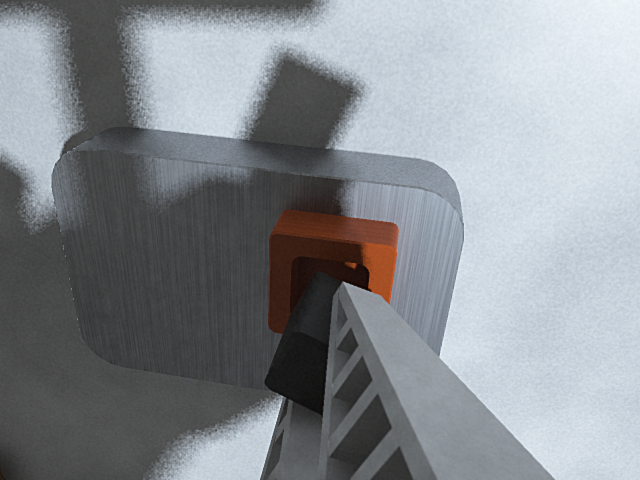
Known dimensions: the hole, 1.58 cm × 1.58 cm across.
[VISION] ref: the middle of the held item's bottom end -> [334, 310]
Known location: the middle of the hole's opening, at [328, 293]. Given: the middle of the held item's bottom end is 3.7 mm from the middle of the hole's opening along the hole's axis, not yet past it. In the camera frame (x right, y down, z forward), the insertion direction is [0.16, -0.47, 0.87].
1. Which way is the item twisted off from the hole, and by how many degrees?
Clockwise, 22°
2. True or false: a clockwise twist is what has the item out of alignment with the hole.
True
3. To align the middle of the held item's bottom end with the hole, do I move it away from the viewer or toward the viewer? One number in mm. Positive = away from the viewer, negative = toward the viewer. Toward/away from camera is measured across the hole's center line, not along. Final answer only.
-1.1
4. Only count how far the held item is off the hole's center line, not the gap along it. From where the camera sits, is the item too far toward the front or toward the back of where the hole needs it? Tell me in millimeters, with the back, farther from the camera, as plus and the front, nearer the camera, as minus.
+1.1 mm
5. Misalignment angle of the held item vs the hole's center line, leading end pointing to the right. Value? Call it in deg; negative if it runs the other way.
1
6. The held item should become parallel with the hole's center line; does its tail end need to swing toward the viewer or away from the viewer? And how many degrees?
0°
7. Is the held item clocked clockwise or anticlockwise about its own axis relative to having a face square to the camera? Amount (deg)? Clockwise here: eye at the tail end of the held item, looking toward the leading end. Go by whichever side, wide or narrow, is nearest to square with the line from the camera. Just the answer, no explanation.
Clockwise, 14°
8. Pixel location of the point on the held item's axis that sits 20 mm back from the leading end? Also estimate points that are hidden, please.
[315, 378]
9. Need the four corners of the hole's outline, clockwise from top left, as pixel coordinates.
[291, 254], [370, 265], [363, 329], [289, 318]
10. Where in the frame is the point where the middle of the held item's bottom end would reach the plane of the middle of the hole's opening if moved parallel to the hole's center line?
[336, 299]
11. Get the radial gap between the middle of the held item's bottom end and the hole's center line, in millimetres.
2.3 mm
